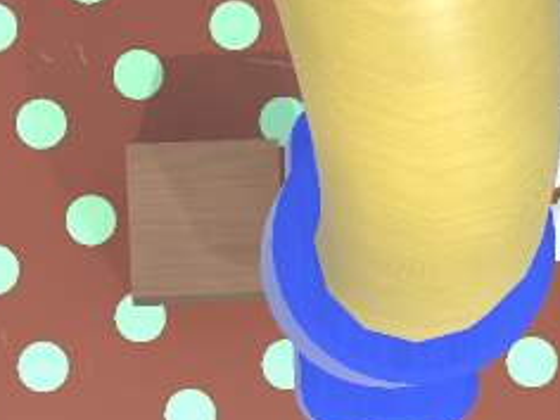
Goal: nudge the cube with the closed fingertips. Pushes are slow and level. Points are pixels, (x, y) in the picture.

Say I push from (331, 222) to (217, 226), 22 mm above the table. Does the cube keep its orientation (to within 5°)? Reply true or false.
true
